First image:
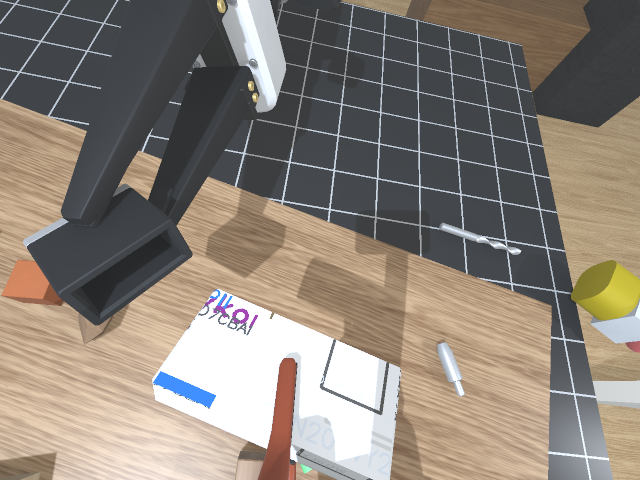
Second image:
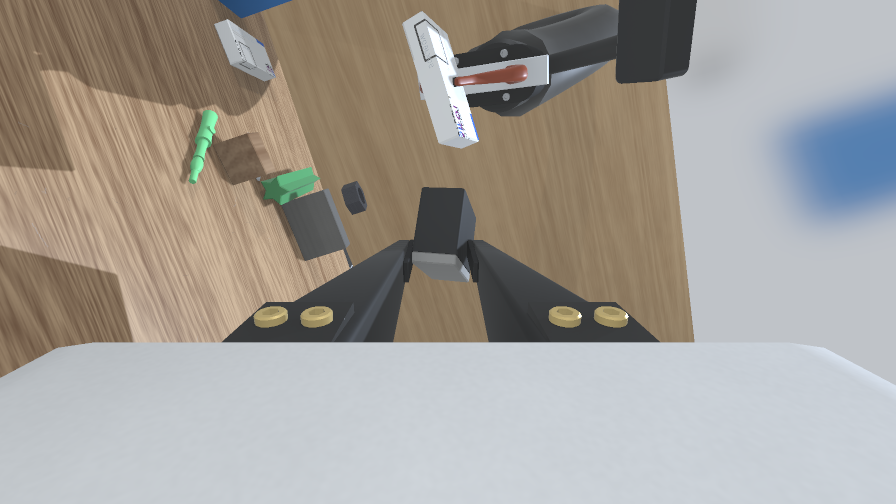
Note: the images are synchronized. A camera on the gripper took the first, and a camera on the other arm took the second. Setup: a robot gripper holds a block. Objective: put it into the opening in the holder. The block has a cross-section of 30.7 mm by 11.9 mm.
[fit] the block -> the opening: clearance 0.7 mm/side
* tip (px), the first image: (186, 338)
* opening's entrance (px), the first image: (135, 272)
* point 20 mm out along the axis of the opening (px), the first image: (165, 304)
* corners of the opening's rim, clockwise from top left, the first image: (75, 293), (167, 231), (183, 255), (101, 315)
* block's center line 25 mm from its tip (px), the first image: (266, 374)
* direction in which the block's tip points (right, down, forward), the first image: [-0.92, -0.39, 0.01]
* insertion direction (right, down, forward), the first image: [-0.74, -0.44, 0.50]
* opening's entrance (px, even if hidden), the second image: (451, 204)
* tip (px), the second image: (460, 143)
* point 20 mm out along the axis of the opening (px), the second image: (456, 167)
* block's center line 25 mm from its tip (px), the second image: (446, 97)
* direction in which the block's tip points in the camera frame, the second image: [0.30, 0.95, 0.05]
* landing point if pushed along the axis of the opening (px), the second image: (452, 205)
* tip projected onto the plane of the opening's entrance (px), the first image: (129, 276)
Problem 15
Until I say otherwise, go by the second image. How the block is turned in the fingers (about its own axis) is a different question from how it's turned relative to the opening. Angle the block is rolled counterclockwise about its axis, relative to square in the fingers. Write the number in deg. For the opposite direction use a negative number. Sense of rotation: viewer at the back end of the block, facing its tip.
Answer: 0
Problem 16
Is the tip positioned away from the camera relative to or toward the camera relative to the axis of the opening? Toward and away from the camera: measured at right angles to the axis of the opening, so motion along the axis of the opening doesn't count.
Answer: away
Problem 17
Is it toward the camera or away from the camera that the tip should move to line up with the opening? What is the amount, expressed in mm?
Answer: 2.1 mm toward
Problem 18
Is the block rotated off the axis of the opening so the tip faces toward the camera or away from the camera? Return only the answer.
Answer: away
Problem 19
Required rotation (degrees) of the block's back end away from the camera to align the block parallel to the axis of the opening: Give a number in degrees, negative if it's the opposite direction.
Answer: 17
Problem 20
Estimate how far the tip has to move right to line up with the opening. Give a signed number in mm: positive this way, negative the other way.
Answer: -0.6
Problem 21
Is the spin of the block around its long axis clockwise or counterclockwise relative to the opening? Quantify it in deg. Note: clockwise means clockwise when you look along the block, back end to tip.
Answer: 13° clockwise
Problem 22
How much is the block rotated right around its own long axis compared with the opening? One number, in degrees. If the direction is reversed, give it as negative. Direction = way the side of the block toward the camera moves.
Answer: -13
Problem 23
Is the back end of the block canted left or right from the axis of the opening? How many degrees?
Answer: 25° left
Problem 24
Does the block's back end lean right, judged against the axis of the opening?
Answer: no
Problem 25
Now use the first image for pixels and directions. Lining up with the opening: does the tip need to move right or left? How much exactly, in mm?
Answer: 2.1 mm right
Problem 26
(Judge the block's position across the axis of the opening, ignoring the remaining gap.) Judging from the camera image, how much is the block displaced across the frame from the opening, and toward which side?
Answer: 2.1 mm toward the left
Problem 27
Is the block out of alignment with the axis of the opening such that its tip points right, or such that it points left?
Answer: left
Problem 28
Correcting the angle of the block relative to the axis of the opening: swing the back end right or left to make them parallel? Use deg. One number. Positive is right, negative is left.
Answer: -21
